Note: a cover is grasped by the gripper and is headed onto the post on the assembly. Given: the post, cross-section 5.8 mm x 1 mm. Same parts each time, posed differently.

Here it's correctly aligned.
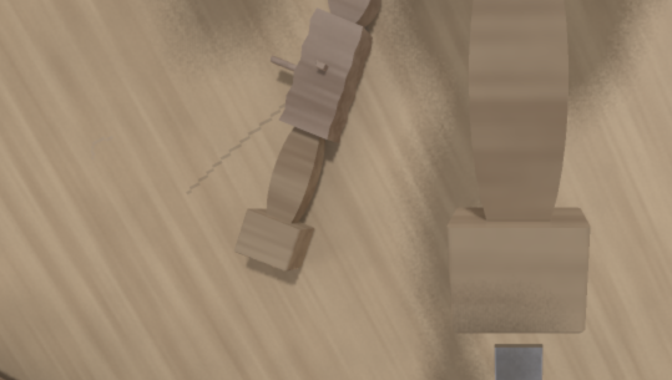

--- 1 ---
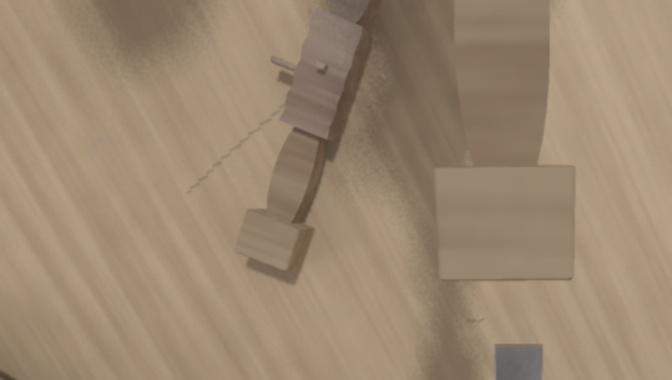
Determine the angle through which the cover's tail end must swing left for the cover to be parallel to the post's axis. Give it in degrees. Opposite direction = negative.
-1

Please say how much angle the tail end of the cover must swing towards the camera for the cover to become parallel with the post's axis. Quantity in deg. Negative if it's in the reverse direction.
7

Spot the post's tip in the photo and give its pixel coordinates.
(518, 345)

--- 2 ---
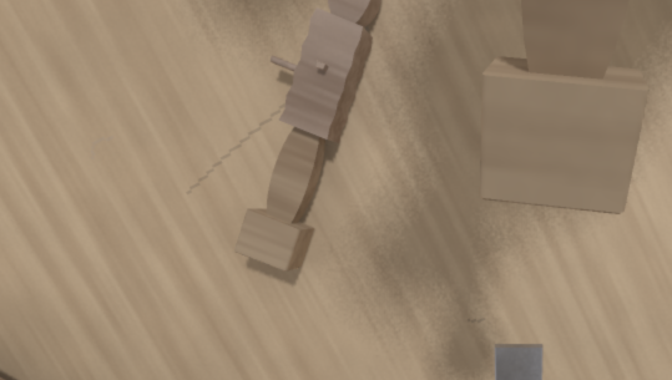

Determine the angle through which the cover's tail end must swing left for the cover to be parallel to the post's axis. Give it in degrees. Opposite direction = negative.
4

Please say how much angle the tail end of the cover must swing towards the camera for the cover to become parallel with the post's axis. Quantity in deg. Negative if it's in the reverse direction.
-13

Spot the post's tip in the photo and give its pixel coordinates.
(518, 345)

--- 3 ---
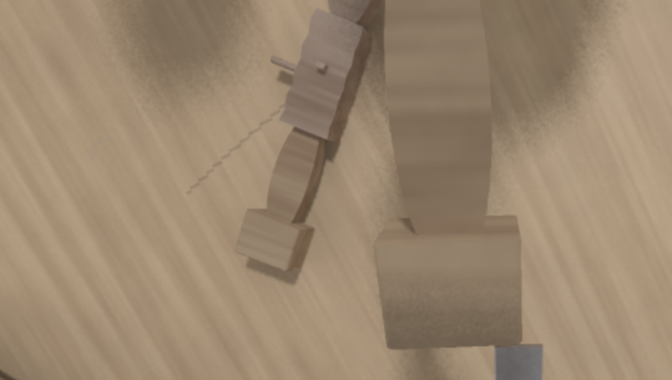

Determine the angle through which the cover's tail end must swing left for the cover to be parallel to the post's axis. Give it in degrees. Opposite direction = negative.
-1

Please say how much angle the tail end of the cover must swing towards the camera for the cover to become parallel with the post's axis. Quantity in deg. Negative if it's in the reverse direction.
-2

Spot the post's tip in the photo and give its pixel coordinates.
(518, 345)

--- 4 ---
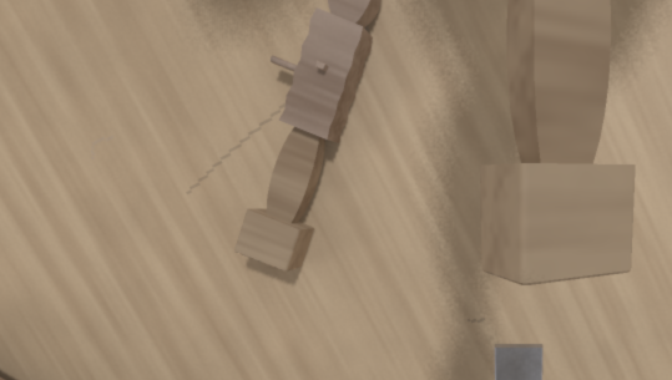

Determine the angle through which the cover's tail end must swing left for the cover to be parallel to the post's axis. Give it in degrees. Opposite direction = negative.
-1

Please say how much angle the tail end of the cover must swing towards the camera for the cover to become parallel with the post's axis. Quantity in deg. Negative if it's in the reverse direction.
9

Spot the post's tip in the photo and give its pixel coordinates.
(518, 345)

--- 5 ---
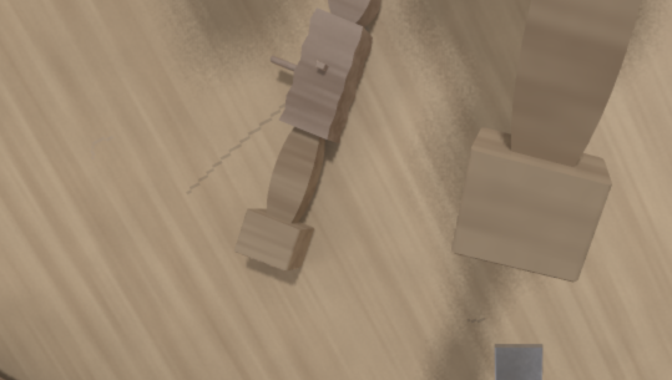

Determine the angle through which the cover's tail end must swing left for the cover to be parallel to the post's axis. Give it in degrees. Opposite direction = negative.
14

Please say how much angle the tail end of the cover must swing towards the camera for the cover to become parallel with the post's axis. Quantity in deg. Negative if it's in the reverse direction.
-10

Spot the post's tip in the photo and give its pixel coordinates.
(518, 345)

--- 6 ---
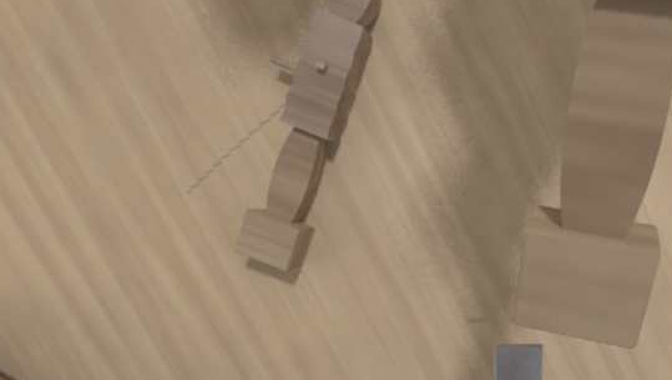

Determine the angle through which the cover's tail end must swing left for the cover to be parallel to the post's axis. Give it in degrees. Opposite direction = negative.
7

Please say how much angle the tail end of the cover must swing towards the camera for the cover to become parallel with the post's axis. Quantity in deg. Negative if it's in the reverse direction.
-7

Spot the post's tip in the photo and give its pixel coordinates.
(518, 345)

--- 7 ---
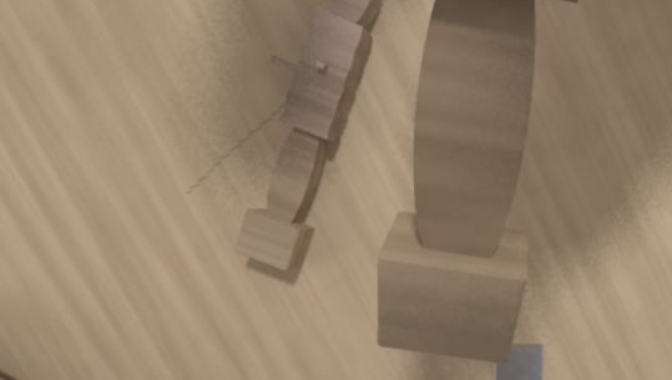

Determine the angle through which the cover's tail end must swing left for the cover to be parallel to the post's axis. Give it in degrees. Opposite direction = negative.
9

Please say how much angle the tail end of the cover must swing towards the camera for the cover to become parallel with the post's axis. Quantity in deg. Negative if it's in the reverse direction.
-16

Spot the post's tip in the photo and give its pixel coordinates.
(518, 345)
